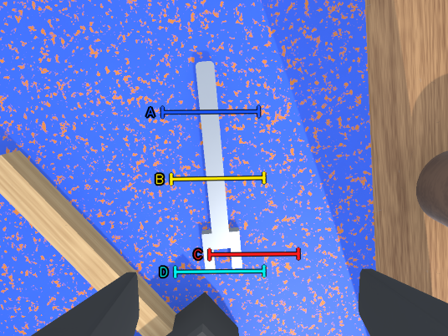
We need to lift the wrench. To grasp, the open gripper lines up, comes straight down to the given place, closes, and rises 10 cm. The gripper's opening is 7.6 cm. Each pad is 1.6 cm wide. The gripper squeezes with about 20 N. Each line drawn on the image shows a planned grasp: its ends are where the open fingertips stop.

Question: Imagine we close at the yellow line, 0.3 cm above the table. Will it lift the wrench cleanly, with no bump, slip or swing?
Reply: Yes
